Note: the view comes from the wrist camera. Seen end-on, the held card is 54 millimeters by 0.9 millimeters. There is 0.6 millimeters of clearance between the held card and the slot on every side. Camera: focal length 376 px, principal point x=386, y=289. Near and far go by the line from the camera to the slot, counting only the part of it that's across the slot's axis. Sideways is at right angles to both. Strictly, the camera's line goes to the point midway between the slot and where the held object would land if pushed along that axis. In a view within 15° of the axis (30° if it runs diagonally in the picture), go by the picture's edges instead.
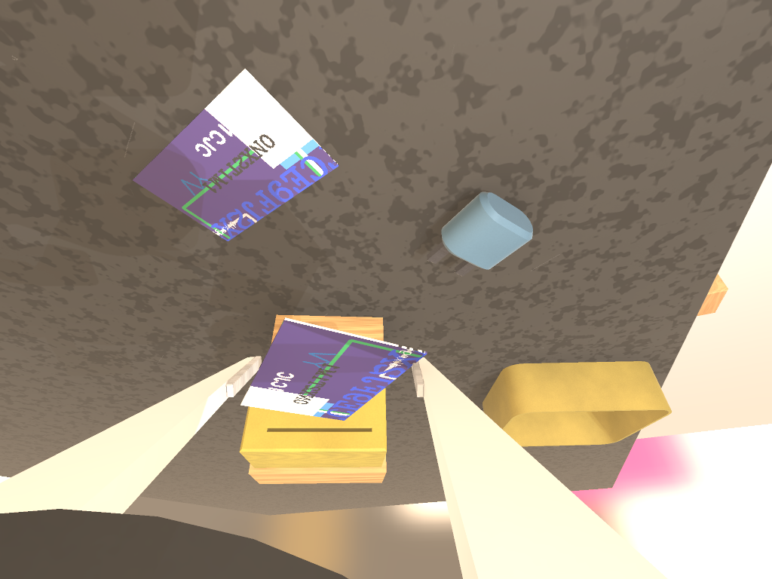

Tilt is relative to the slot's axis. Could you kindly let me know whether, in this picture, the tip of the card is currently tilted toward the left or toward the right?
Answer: The tip is tilted toward the left.
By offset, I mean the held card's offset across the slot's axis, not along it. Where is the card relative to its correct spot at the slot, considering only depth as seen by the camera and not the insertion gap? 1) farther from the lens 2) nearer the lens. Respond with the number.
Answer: 1
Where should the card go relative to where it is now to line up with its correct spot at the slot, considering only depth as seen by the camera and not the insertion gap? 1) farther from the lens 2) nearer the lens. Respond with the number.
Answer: 2
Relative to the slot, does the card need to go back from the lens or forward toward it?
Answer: Forward toward the lens, 9.3 mm.
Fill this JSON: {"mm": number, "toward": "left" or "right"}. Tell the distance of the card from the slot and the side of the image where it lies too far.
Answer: {"mm": 9.9, "toward": "left"}
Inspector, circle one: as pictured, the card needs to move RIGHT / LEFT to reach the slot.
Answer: Right
